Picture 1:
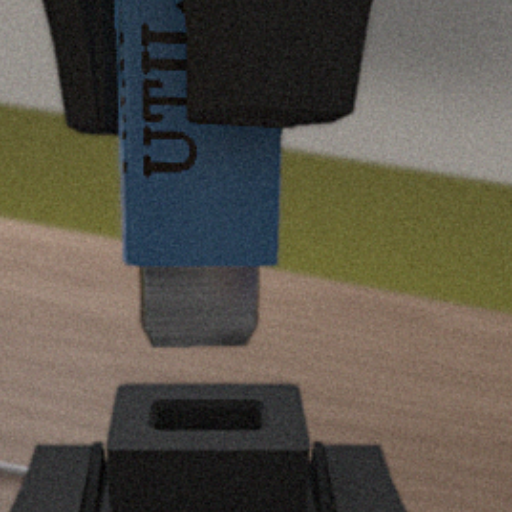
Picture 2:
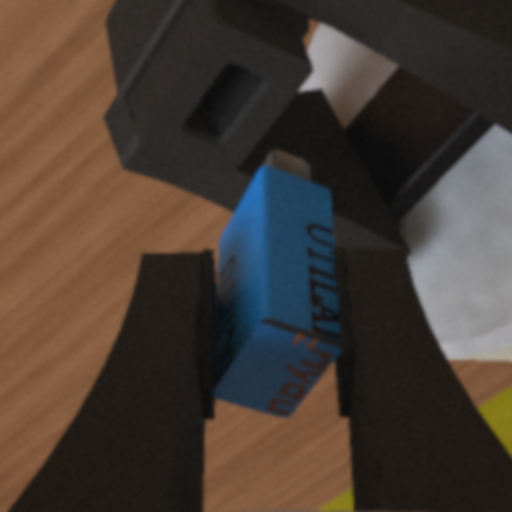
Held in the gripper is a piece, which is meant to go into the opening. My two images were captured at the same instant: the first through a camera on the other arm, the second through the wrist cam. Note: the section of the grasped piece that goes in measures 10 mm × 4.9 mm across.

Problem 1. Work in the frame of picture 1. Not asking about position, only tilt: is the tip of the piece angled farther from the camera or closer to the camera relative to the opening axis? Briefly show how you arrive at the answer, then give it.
If it were straight, the piece would be seen about 67° from end-on
It's seen about 81° from end-on
Its back end leans 81 - 67 = 14° farther from the camera, so its tip points closer to the camera
=> Closer

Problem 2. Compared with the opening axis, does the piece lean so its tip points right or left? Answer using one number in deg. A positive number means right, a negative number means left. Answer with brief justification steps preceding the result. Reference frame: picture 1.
Tip at (197, 343)
10 mm back along its center line: (197, 221)
If it were straight, that would be at (196, 226)
The difference has a component of 1.0 px right
At about 12.25 px/mm, that's 1.0 / 12.25 = 0.1 mm
Its back end leans asin(0.1 / 10) = 1° that way, so its tip points left
=> -1

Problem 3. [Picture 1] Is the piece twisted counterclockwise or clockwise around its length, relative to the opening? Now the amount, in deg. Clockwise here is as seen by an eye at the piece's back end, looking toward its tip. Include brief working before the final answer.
Across its tip, its midline runs from (150, 344) to (244, 342)
Matched to the opening, that would run from (149, 342) to (244, 343)
So it's rolled about 8° counterclockwise
=> 8° counterclockwise

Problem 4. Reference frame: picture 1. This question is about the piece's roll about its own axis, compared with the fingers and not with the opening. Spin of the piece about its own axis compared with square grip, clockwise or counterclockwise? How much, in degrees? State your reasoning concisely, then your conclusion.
Across its tip, its midline runs from (150, 344) to (244, 342)
Square in the fingers, that would run from (156, 347) to (235, 339)
So it's rolled about 26° clockwise
=> 26° clockwise

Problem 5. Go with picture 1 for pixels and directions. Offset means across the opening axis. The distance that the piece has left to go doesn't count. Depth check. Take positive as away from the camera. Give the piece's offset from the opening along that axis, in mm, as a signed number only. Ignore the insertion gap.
-5.2

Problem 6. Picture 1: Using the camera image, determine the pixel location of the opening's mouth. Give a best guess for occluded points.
(208, 414)

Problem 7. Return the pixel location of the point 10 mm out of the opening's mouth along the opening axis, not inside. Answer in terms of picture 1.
(208, 317)

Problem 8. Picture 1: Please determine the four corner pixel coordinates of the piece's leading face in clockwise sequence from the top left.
(148, 340), (239, 338), (248, 346), (152, 347)

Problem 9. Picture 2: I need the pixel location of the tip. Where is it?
(272, 181)

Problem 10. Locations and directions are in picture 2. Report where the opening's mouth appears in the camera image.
(224, 105)

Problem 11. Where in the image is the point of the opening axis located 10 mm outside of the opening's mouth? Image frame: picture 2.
(240, 163)

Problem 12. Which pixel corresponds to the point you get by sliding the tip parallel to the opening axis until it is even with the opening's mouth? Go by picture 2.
(256, 125)

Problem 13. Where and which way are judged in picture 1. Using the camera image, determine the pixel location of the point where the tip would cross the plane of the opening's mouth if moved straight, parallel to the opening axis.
(198, 441)

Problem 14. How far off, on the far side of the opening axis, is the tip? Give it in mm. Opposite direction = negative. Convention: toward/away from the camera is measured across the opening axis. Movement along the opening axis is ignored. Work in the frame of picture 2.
4.4
